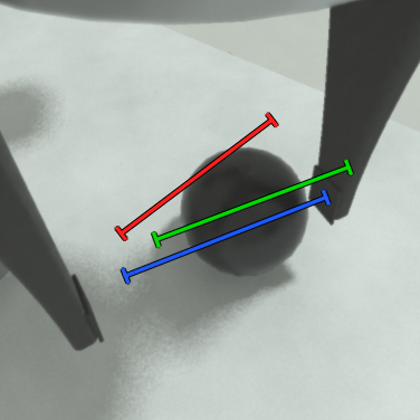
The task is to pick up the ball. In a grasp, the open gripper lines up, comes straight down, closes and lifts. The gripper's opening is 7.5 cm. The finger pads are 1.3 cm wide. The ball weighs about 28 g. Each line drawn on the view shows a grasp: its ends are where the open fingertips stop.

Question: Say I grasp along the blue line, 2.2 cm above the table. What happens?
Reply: It's held firmly, and lifts cleanly.
